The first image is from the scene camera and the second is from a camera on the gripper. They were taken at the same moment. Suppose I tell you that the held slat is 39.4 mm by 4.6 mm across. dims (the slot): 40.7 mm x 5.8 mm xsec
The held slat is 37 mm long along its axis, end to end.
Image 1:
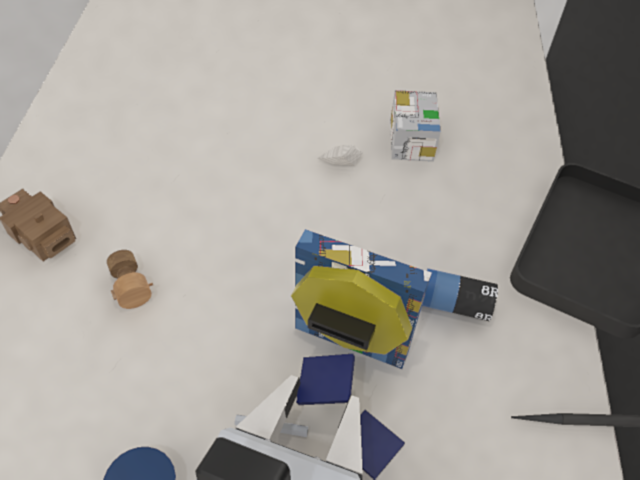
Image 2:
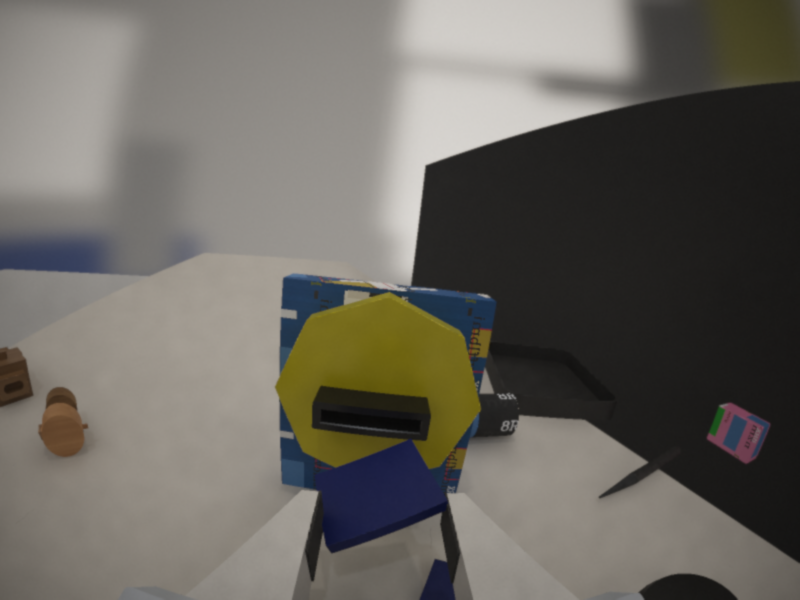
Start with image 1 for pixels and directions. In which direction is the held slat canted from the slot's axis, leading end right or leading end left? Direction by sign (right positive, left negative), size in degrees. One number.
-15

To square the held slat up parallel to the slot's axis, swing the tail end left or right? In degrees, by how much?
15 deg left

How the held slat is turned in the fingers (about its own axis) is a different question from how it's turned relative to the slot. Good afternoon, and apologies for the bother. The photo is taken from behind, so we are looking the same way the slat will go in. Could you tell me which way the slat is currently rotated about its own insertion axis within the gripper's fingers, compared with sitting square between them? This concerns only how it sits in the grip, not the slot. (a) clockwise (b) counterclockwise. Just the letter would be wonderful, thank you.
b

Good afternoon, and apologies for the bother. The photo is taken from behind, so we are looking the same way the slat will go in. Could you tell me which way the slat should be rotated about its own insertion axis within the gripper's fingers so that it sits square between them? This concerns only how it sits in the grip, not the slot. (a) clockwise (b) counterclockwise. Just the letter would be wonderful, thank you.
a

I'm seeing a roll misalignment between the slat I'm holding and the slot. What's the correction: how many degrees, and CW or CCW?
23° CW

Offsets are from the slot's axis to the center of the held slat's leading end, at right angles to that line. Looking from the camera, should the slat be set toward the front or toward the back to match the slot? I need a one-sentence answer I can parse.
It should be set toward the front.

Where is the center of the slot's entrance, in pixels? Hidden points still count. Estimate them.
(337, 334)

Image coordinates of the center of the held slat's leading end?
(328, 356)

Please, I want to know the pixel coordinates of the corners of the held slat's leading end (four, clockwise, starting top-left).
(303, 357), (353, 353), (355, 356), (305, 360)

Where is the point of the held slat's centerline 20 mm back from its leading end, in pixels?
(325, 381)

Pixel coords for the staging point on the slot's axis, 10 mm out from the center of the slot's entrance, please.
(332, 345)

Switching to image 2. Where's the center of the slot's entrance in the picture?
(370, 422)

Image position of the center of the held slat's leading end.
(364, 461)

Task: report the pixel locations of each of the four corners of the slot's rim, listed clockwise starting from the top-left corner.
(320, 410), (421, 421), (419, 433), (320, 422)

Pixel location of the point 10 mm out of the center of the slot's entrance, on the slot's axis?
(368, 435)

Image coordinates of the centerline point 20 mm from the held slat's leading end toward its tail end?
(376, 495)

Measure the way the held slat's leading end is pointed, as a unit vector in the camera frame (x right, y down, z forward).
[-0.28, -0.20, 0.94]

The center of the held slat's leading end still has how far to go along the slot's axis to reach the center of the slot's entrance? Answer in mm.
14 mm

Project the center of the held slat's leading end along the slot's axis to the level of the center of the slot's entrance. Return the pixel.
(367, 442)

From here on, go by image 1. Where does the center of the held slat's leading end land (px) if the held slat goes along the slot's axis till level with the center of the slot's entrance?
(336, 341)
